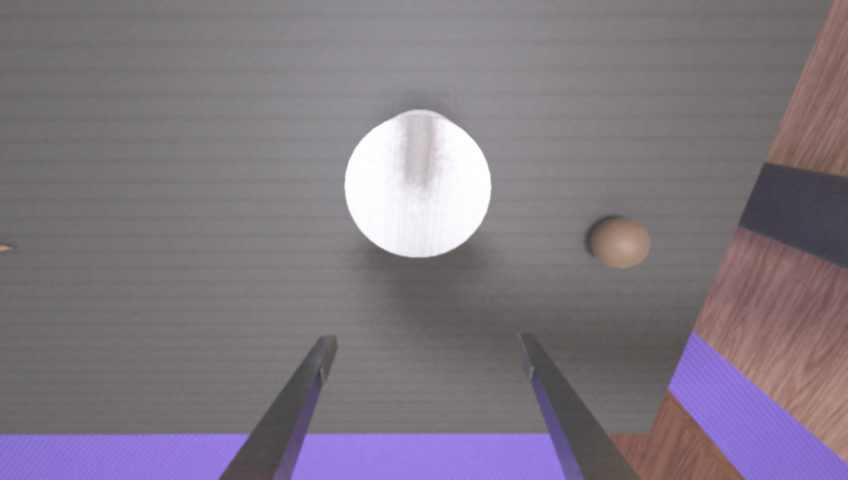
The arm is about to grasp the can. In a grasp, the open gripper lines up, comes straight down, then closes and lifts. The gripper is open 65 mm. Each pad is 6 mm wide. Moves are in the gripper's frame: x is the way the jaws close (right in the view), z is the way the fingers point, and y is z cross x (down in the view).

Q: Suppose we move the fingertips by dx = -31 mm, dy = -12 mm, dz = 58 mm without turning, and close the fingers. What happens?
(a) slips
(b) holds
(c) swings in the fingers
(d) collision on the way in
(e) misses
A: e

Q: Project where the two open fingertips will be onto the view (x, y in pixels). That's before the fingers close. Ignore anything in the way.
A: (303, 244) and (429, 243)

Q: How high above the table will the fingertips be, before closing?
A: 119 mm

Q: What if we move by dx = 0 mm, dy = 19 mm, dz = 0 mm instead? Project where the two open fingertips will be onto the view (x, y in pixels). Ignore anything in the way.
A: (343, 379) and (510, 378)

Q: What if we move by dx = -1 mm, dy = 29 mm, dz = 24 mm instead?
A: (356, 354) and (494, 353)

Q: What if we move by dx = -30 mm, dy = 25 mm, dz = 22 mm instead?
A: (289, 351) and (430, 350)
